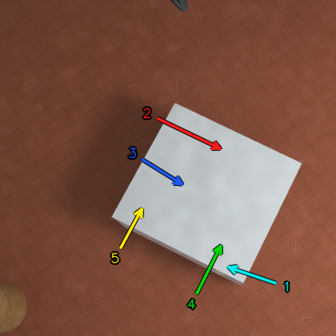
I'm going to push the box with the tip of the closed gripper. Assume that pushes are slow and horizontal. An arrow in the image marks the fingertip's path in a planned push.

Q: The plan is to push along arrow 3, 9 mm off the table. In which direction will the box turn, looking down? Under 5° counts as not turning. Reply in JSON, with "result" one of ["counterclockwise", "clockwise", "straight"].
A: {"result": "straight"}
